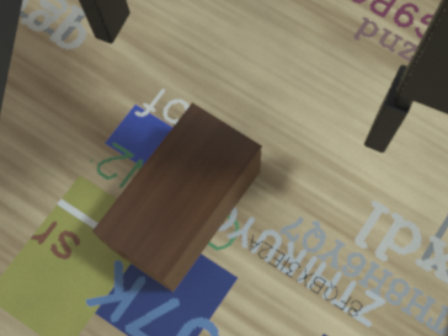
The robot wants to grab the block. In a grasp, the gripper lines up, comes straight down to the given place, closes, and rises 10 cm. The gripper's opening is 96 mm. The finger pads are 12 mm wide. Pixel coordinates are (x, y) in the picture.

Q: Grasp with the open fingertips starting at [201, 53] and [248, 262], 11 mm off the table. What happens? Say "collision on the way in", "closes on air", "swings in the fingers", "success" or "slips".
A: slips
